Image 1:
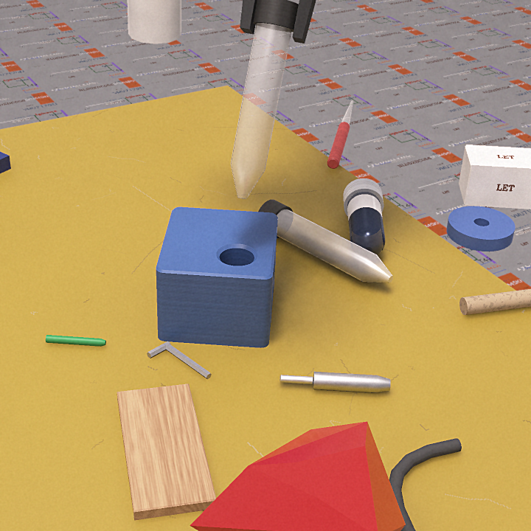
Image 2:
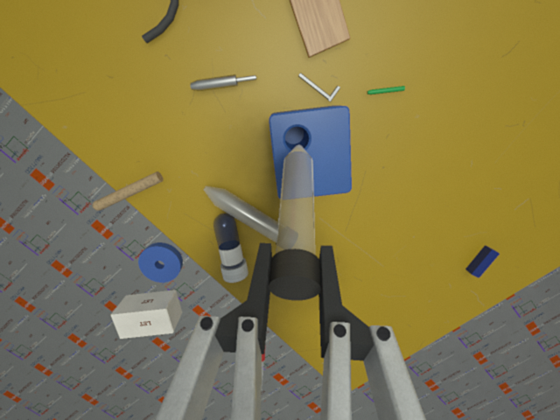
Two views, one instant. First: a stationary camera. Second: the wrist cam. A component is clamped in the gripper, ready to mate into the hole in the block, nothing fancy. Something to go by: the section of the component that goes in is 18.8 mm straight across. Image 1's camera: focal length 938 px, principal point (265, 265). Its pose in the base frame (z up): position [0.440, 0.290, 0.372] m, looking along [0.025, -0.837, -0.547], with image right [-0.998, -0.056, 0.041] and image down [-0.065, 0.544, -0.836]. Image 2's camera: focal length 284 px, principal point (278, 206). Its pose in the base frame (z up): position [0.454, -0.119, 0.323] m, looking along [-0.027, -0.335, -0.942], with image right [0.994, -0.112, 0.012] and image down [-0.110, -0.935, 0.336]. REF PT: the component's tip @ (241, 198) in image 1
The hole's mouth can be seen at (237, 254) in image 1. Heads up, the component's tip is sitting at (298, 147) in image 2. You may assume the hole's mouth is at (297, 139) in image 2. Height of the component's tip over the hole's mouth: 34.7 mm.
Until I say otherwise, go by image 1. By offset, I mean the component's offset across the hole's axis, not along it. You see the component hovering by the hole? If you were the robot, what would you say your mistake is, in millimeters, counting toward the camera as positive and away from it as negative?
-1.7 mm

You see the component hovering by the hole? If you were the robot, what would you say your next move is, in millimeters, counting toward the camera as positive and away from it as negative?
+1.7 mm

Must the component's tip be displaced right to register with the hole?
No

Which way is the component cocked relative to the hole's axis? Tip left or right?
Left

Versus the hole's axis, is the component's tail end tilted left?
No

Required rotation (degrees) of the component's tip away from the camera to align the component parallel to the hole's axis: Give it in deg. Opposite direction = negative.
26

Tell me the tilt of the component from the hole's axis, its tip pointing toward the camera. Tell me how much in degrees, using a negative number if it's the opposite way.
26
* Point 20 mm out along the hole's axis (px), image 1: (237, 223)
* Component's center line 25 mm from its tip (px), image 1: (250, 152)
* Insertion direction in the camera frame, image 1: [-0.04, 0.84, 0.55]
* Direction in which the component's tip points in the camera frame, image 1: [-0.19, 0.98, 0.12]
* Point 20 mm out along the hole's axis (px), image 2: (299, 142)
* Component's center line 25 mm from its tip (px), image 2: (298, 171)
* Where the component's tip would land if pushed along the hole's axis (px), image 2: (295, 141)
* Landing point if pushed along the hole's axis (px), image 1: (240, 253)

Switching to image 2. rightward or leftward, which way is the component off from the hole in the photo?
leftward

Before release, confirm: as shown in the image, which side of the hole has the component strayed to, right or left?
Left
